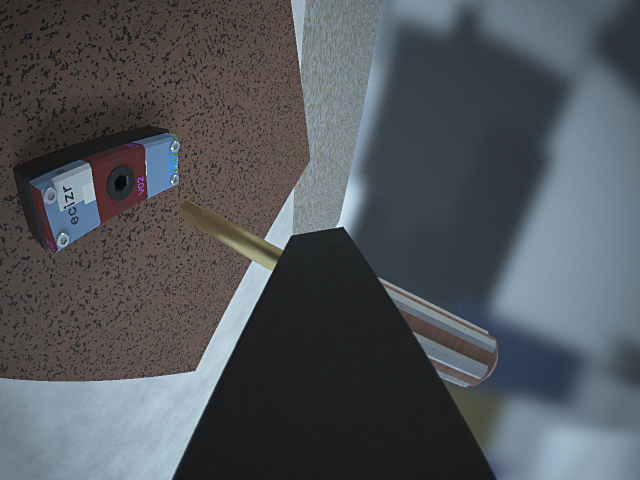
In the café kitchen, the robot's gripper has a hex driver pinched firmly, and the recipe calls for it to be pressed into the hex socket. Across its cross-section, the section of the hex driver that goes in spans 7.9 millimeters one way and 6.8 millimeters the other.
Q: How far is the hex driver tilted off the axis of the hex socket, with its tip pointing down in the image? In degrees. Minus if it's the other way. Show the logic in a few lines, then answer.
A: Tip at [185, 208]
50 mm back along its center line: [292, 268]
If it were straight, that would be at [302, 252]
The difference has a component of 17.9 px down in the image
At about 3.07 px/mm, that's 17.9 / 3.07 = 5.8 mm
Its tail end leans asin(5.8 / 50) = 7° that way, so its tip points up in the image
Answer: -7
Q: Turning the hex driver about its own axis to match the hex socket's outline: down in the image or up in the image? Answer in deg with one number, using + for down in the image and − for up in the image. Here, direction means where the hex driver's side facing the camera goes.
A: 0
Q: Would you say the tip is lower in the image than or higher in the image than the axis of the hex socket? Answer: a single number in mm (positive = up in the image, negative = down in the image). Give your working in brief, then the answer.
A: Tip at [185, 208], hex socket at [121, 183]
Gap along the axis ≈ 45.2 mm
Pushed straight in, it lands at [121, 183]
Its miss has a component of 0.0 px down in the image
Scale that way ≈ 2.06 px/mm
Offset = 0.0 / 2.06 = 0.0 mm
Answer: 0.0
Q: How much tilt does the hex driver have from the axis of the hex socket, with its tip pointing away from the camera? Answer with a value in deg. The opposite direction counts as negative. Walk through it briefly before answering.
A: Tip at [185, 208]
50 mm back along its center line: [292, 268]
If it were straight, that would be at [302, 252]
The difference has a component of 2.0 px towards the camera
At about 0.53 px/mm, that's 2.0 / 0.53 = 3.8 mm
Its tail end leans asin(3.8 / 50) = 4° that way, so its tip points away from the camera
Answer: 4
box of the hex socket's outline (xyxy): [115, 175, 127, 191]
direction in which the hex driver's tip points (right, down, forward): [-0.87, -0.43, 0.24]
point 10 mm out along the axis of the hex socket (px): [133, 187]
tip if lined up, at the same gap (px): [185, 208]
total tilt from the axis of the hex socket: 8°
